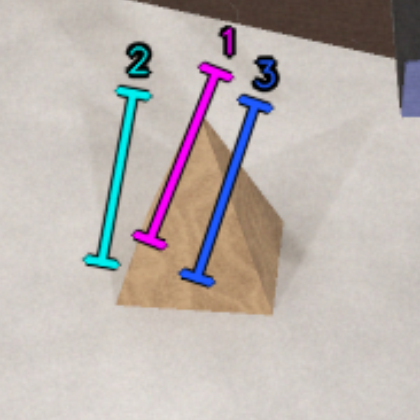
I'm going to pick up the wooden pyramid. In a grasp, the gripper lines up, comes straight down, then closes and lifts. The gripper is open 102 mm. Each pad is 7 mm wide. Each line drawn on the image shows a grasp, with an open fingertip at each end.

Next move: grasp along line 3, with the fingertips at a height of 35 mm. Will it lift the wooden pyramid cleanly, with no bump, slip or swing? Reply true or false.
true
